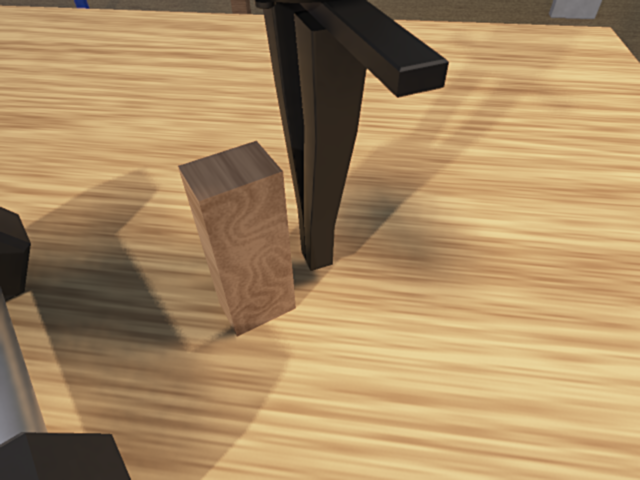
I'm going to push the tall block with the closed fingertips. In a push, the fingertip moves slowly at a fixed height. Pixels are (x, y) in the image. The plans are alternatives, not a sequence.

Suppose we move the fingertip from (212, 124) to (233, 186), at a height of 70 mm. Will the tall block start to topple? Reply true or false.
true

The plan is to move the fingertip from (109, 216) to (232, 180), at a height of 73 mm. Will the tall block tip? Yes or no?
Yes
